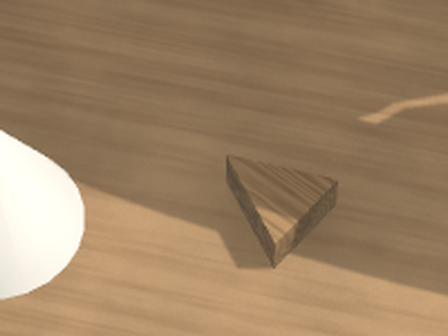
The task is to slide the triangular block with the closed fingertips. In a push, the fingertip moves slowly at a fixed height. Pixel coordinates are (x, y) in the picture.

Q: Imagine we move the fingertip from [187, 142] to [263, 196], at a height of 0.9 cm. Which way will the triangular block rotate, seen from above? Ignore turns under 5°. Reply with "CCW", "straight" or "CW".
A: straight

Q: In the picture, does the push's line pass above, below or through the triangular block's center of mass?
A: Through it

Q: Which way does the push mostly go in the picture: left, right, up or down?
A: right
